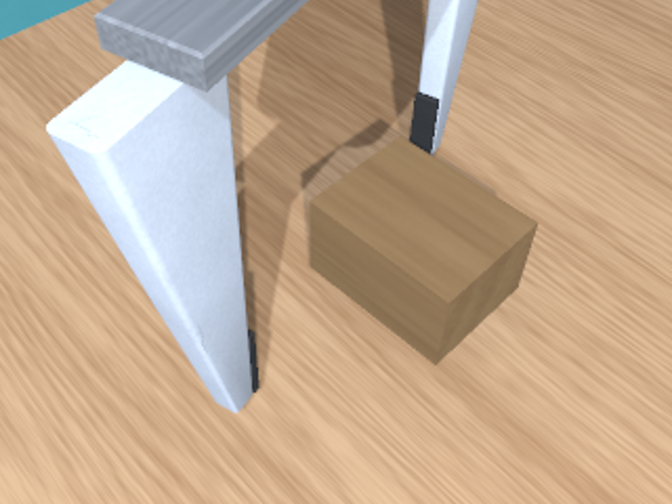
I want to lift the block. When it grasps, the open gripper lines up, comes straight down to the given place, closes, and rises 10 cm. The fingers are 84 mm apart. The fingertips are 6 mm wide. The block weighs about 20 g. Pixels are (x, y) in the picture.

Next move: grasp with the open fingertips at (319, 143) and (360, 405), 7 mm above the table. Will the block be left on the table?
Yes.
